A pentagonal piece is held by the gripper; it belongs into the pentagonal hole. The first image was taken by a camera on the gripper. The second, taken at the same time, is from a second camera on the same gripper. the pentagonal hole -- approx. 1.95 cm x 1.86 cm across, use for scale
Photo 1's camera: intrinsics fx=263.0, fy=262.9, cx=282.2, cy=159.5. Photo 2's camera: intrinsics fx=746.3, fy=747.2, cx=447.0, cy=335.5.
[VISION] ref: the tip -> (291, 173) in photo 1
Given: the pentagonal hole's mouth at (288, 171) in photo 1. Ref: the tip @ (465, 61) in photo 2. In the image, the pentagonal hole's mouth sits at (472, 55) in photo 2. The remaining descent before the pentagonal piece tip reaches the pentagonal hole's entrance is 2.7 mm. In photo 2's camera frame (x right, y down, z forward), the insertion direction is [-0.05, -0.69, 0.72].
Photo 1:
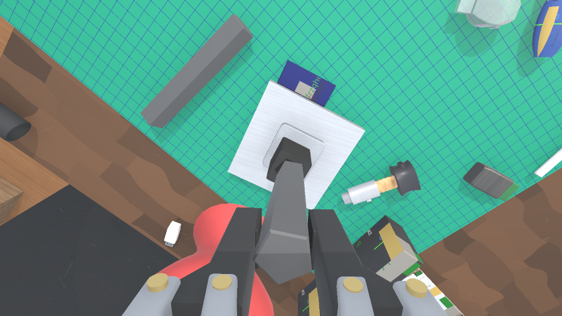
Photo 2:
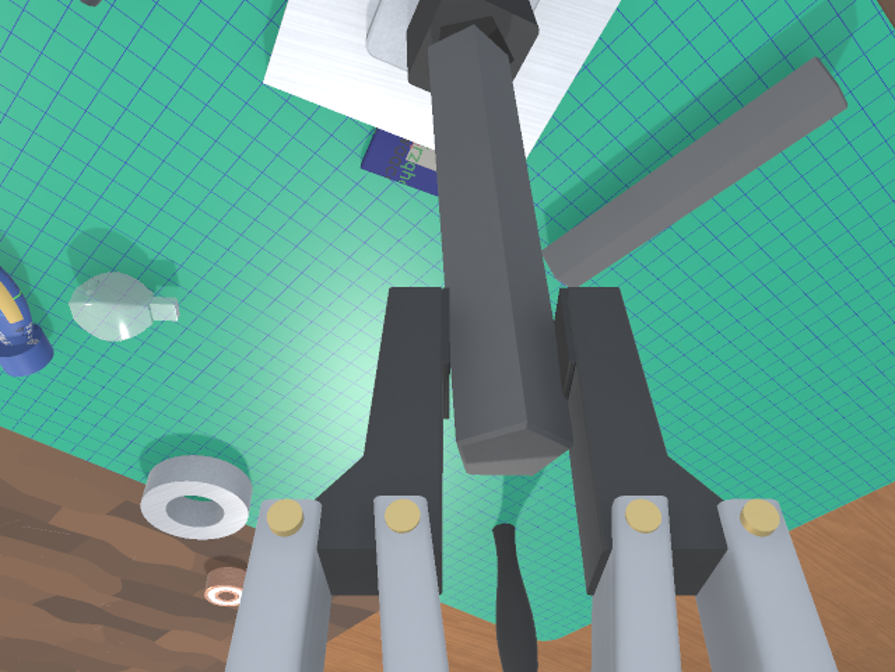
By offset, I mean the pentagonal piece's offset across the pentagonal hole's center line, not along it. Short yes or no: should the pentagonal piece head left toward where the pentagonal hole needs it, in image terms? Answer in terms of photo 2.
No
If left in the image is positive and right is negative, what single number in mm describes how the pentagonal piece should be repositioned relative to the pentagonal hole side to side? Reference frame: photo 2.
-1.8 mm
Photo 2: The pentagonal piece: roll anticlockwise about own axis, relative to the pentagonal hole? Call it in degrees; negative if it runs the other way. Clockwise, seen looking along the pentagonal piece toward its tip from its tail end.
16
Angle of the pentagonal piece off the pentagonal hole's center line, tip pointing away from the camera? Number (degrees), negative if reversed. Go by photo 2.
-11
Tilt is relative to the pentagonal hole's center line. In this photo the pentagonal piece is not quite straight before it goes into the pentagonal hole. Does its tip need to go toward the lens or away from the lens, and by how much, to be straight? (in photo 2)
Away from the lens, 11°
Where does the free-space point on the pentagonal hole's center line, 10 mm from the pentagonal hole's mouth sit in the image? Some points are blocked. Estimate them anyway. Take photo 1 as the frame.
(288, 178)
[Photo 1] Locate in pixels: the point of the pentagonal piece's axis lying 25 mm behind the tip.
(290, 184)
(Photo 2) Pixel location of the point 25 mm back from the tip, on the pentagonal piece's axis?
(473, 131)
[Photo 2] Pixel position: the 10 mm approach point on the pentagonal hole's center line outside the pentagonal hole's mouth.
(475, 73)
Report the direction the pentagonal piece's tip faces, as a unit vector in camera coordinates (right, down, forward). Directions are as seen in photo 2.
[-0.06, -0.82, 0.57]
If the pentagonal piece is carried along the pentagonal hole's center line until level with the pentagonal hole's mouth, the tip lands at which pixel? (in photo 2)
(464, 56)
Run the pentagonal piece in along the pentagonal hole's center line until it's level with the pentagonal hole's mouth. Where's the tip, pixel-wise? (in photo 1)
(291, 171)
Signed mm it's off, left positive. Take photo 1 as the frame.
-1.8 mm
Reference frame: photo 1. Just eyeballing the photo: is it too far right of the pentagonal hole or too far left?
It's too far right.
